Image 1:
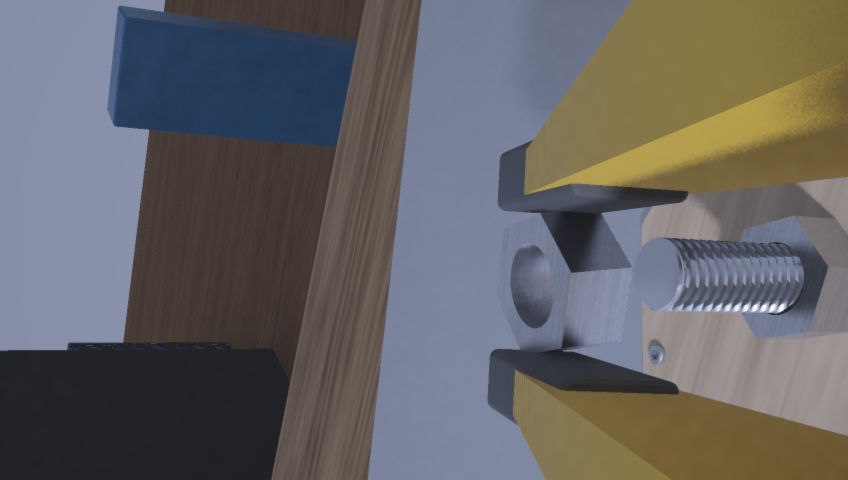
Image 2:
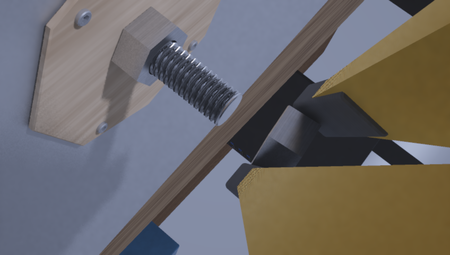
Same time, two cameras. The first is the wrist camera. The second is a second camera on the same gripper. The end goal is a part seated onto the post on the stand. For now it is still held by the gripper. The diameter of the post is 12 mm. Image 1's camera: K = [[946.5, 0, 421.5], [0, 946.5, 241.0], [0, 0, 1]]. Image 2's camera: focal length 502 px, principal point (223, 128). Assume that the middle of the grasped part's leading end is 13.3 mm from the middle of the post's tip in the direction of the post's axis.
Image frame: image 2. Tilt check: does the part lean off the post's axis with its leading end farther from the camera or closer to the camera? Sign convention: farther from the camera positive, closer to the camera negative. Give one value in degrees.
-4
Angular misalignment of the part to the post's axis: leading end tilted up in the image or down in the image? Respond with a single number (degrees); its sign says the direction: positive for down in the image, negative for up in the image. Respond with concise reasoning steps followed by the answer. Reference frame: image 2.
Leading end at (269, 135)
10 mm back along its center line: (300, 154)
If it were straight, that would be at (298, 157)
The difference has a component of 3.5 px up in the image
At about 3.66 px/mm, that's 3.5 / 3.66 = 1.0 mm
Its back end leans asin(1.0 / 10) = 6° that way, so its leading end points down in the image
Answer: +6
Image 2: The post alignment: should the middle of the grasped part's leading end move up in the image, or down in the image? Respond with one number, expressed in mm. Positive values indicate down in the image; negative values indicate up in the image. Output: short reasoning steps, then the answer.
Leading end at (269, 135), post at (230, 110)
Gap along the axis ≈ 13.3 mm
Pushed straight on, it lands at (232, 106)
Its miss has a component of 5.2 px up in the image
Scale that way ≈ 3.54 px/mm
Offset = 5.2 / 3.54 = 1.5 mm
Answer: +1.5
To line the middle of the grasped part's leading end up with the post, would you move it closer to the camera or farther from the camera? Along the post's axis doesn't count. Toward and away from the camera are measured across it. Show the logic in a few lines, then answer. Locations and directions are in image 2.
Image 2: leading end at (269, 135), post at (230, 110)
Image 1: leading end at (590, 280), post at (655, 274)
Let g be the gap along the axis, d the offset away from image 2's camera, and s the offset downward in image 2
s ≈ -1.5 mm
In image 2 it looks 12.8 mm out along the axis: 0.98 g + 0.19 d = 12.8
In image 1 it looks 9.4 mm out along the axis: 0.76 g + 0.64 d + 0.1 s = 9.4
Solving: g = 13.2 mm, d = -0.8 mm
Answer: farther
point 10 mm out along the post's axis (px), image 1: (603, 272)
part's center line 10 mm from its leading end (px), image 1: (532, 285)
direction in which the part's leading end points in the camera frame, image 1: [0.91, -0.06, 0.40]
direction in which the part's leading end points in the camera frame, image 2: [-0.83, -0.54, 0.12]
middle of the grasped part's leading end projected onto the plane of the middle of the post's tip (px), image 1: (660, 282)
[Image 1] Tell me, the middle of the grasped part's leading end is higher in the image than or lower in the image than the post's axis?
lower
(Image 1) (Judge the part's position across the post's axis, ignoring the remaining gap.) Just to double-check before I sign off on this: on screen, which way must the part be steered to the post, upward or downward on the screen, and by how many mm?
Upward, 1.3 mm
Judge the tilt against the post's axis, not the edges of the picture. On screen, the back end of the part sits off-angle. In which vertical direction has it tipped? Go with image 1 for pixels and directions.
Down
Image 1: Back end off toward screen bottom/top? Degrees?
Toward screen bottom, 6°
